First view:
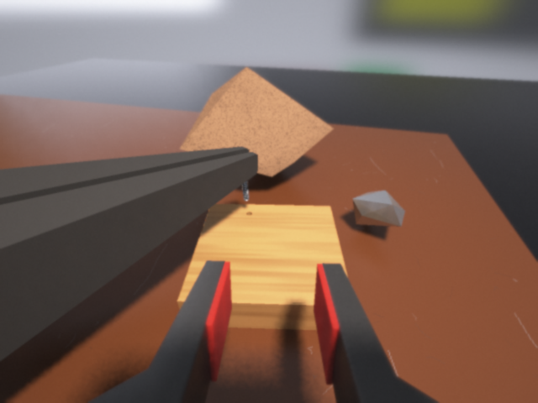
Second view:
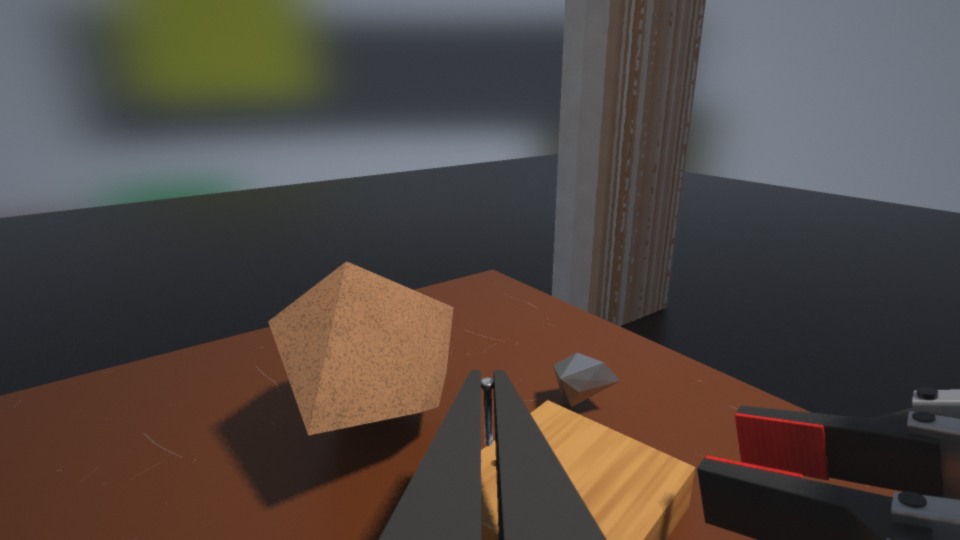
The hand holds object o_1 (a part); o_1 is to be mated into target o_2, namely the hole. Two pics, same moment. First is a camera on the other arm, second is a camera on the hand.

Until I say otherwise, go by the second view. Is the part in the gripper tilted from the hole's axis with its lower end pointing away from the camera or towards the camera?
Away
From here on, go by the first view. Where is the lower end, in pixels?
[246, 199]
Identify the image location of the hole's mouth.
[249, 213]
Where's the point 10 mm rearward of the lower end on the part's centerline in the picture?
[244, 184]
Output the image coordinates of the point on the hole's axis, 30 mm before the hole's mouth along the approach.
[246, 166]
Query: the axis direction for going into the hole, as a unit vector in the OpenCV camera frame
[0.00, 0.82, 0.57]
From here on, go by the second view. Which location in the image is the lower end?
[488, 443]
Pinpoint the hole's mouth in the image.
[495, 463]
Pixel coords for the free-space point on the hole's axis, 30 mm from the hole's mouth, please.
[495, 392]
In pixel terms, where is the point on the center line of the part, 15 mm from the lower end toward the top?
[487, 409]
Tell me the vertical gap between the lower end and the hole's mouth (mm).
8.4
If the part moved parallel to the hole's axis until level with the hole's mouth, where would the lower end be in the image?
[488, 462]
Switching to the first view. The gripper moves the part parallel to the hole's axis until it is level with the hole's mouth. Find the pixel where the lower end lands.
[247, 211]
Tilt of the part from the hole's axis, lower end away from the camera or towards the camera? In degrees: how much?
0°
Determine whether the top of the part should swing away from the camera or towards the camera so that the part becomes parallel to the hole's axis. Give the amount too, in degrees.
0°
